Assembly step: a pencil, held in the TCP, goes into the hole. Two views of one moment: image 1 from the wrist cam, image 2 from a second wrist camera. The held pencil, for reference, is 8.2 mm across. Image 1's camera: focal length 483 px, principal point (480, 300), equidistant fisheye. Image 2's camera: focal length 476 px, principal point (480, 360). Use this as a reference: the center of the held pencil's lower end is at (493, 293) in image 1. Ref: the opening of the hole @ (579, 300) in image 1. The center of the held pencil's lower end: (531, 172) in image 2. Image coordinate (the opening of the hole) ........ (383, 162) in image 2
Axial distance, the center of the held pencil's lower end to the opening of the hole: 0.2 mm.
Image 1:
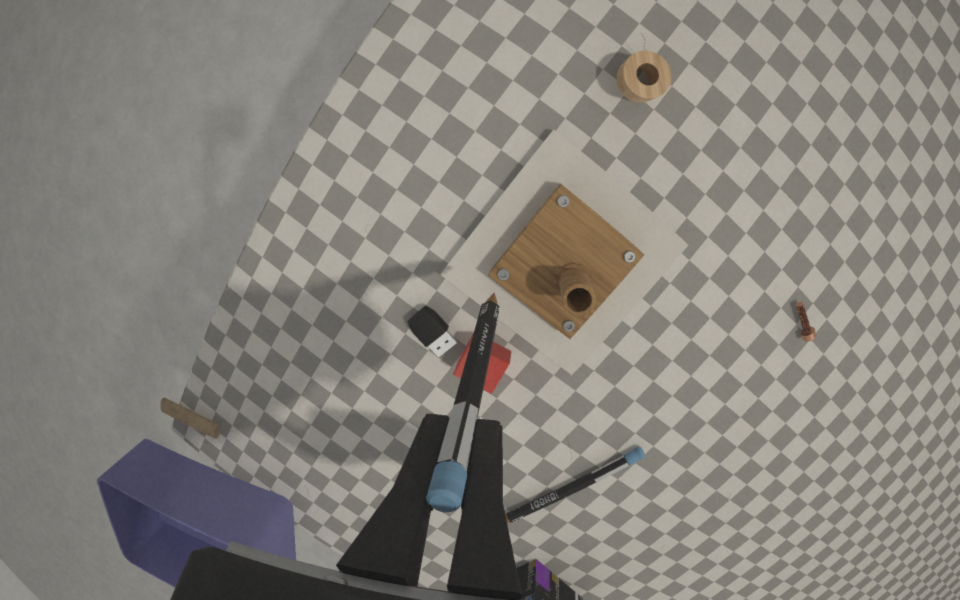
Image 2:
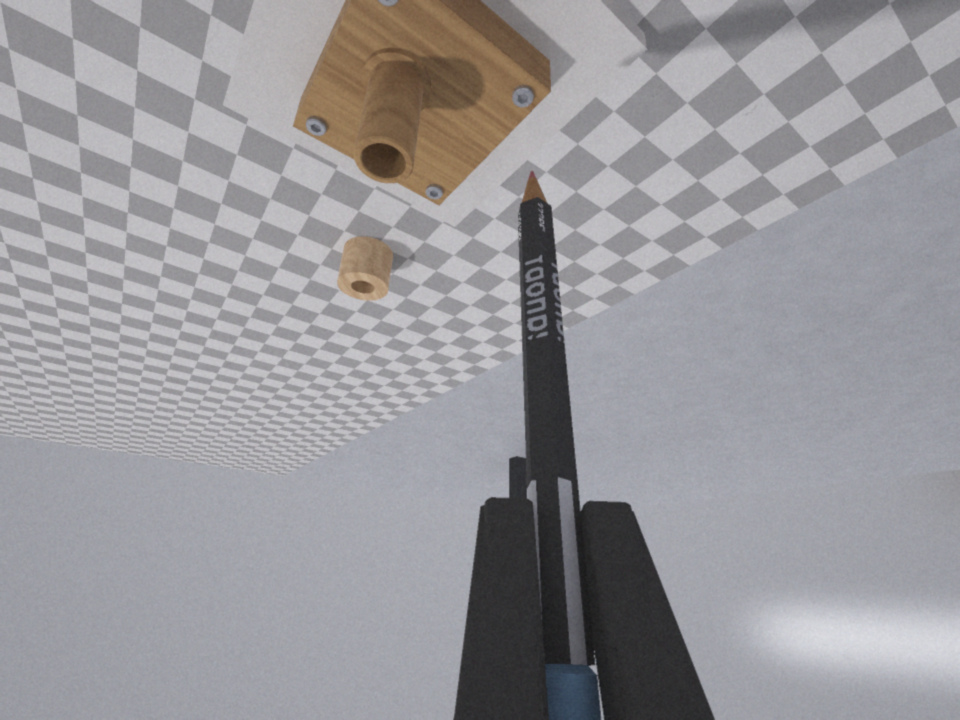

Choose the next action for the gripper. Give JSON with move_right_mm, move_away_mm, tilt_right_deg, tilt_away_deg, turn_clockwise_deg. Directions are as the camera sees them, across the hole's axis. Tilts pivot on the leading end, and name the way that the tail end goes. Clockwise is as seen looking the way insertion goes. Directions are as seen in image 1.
{"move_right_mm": 36.4, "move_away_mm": 2.4, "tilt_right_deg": 1, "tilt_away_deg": -9, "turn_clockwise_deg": 0}
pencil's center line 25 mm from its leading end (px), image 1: (487, 321)
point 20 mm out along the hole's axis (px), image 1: (583, 315)
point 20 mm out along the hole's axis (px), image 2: (373, 226)
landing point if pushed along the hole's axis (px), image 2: (531, 171)
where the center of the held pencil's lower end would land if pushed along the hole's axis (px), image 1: (494, 293)
